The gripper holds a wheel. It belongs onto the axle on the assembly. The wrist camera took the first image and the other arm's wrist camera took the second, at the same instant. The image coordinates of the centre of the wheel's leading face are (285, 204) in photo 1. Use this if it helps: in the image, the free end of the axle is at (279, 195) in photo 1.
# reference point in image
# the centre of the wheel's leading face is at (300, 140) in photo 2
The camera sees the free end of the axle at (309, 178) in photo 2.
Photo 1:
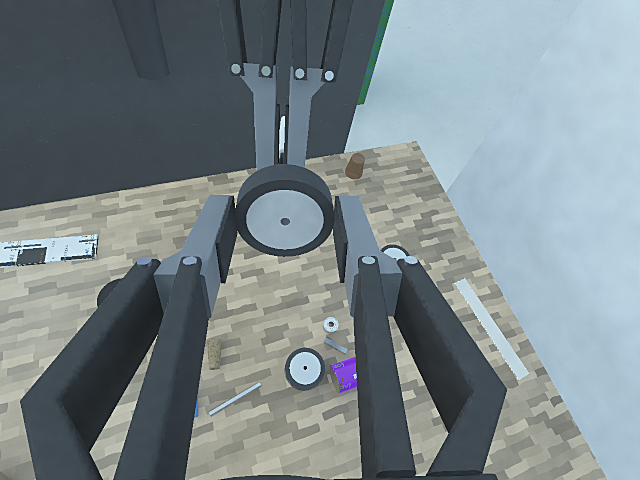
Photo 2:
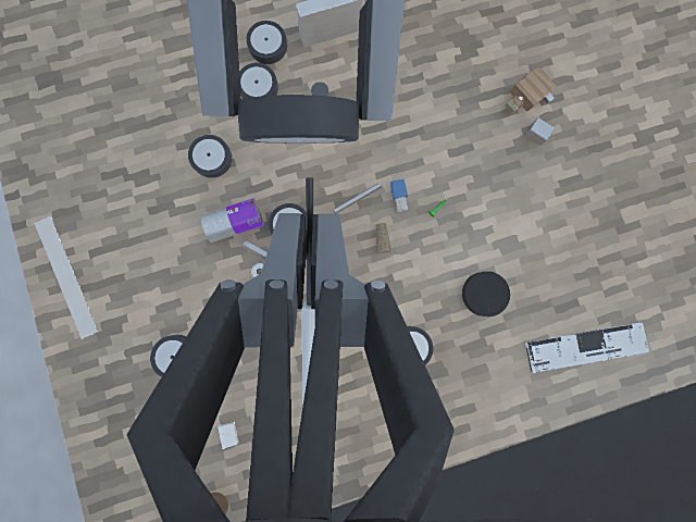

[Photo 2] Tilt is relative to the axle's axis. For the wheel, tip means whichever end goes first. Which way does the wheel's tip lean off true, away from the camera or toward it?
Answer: Toward
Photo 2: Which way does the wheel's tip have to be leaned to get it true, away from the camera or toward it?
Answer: Away
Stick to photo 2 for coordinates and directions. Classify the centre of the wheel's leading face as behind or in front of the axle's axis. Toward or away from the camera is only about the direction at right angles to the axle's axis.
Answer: in front
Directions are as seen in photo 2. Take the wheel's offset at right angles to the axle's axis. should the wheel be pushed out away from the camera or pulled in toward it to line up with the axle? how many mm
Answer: pushed out away from the camera, 3 mm
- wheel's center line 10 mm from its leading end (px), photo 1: (285, 216)
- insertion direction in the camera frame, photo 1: [-0.05, -0.55, 0.83]
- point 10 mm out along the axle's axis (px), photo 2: (309, 153)
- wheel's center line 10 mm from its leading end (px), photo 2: (299, 114)
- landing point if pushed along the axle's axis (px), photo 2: (300, 179)
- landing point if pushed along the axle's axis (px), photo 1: (286, 190)
